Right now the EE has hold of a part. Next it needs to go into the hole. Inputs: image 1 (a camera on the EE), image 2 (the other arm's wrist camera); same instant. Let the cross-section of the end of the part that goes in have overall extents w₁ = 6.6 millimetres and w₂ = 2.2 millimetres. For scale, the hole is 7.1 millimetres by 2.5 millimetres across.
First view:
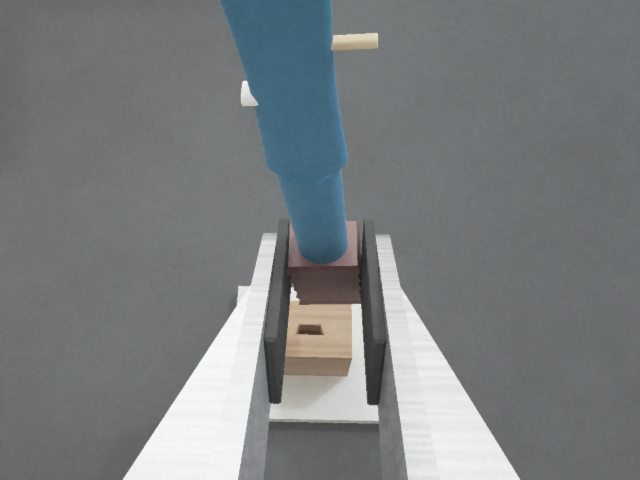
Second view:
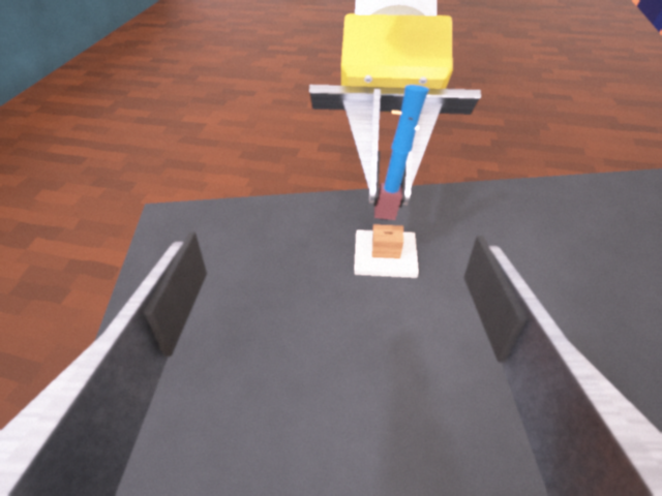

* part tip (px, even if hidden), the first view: (331, 290)
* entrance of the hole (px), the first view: (309, 329)
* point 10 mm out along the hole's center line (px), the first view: (309, 316)
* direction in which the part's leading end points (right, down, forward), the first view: [0.08, 0.42, 0.90]
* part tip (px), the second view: (383, 219)
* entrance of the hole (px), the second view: (388, 232)
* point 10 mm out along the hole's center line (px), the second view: (390, 222)
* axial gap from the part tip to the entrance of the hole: 17.5 mm
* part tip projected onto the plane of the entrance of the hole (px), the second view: (381, 236)
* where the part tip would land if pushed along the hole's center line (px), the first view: (329, 315)
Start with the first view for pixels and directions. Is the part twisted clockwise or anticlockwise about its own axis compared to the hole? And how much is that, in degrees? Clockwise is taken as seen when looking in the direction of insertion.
0.0°
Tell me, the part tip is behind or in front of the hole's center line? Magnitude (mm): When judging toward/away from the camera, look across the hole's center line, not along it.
behind, 3.9 mm
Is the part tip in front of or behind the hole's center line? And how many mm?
behind, 3.9 mm
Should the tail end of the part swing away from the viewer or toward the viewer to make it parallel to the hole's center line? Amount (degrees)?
away, 2.5°
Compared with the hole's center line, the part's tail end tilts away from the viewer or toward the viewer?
toward
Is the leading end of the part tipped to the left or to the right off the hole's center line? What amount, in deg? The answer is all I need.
right, 5.5°
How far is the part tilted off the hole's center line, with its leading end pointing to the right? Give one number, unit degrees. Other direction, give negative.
5.5
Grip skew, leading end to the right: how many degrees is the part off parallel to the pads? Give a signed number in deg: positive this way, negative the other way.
4.6
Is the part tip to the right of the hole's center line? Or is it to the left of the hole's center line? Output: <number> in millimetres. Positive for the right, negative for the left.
4.9
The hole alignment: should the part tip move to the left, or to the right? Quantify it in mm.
left, 4.9 mm
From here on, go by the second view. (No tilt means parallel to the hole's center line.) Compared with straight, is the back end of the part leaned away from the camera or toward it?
Away from the camera
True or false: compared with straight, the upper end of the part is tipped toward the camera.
False
